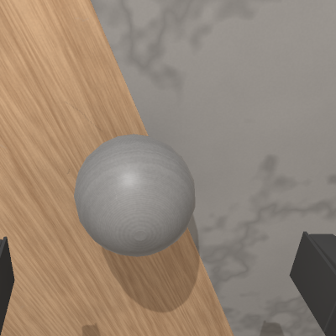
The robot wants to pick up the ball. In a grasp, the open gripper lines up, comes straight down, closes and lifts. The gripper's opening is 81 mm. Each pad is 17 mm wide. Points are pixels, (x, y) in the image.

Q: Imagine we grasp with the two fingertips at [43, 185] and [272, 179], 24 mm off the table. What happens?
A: It's held firmly, and lifts cleanly.
